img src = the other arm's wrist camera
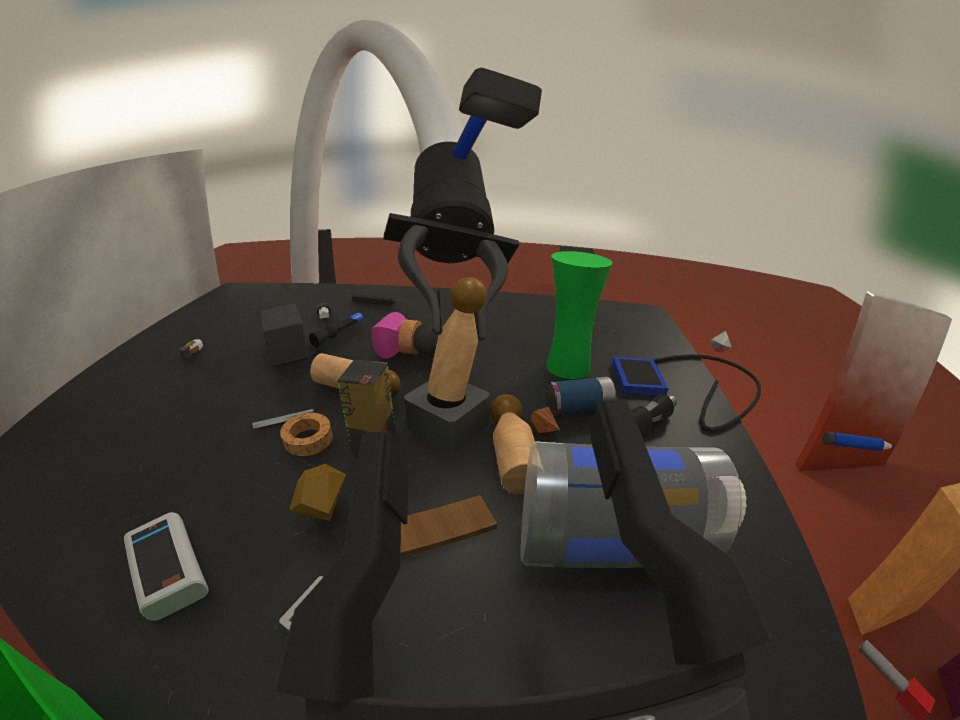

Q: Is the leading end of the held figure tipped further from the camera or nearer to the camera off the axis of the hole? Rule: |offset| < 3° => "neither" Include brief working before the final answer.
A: If it were straight, the held figure would be seen about 57° from end-on
It's seen about 65° from end-on
Its top leans 65 - 57 = 8° further from the camera, so its leading end points nearer to the camera
So: nearer

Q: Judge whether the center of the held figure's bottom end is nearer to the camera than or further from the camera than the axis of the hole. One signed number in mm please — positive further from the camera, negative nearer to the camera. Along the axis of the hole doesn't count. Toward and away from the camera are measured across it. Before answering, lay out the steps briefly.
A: Leading end at [445, 392], hole at [446, 397]
Gap along the axis ≈ 3.4 mm
Pushed straight in, it lands at [445, 396]
Its miss has a component of 0.3 px further from the camera
Scale that way ≈ 0.8 px/mm
Offset = 0.3 / 0.8 = 0.4 mm
So: 0.4

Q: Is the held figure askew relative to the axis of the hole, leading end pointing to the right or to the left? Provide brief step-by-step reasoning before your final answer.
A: Leading end at [445, 392]
50 mm back along its center line: [461, 325]
If it were straight, that would be at [444, 326]
The difference has a component of 17.6 px to the right
At about 1.55 px/mm, that's 17.6 / 1.55 = 11.4 mm
Its top leans asin(11.4 / 50) = 13° that way, so its leading end points to the left
So: left

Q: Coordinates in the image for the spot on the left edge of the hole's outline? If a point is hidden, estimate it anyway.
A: [426, 397]

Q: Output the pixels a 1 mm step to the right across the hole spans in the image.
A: 1.4

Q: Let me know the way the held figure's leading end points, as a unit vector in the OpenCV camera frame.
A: [-0.23, 0.92, 0.32]
